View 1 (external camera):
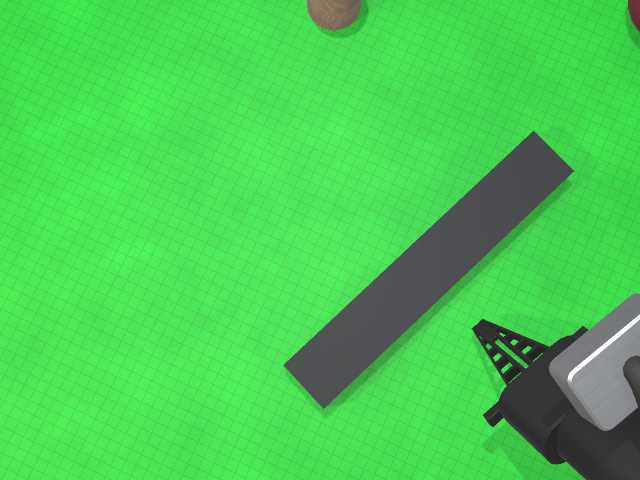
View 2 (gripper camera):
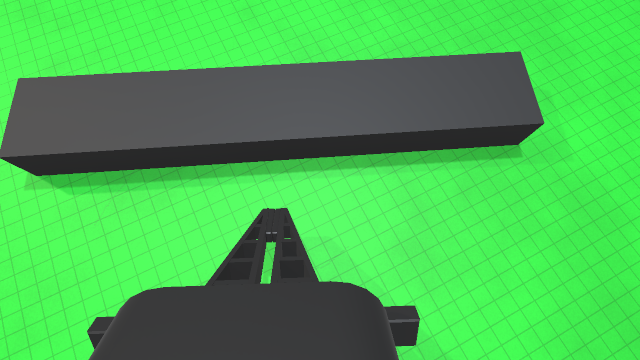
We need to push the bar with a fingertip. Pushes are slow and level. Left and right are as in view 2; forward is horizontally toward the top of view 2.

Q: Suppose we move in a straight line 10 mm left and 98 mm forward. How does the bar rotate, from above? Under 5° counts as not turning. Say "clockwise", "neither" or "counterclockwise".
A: clockwise

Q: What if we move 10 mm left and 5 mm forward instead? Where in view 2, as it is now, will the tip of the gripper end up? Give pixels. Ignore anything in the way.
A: (254, 202)
